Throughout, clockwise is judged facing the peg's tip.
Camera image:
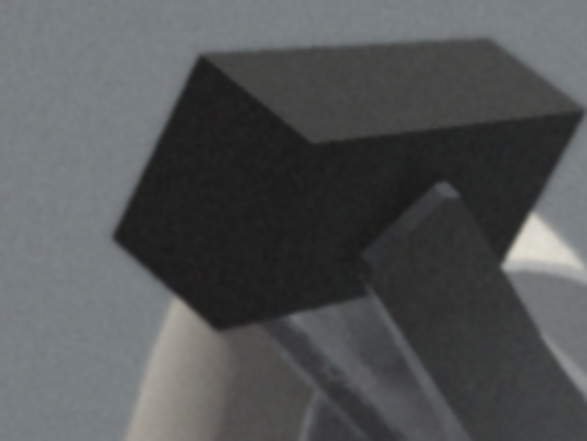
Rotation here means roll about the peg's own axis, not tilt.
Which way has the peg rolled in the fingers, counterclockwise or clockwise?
Counterclockwise
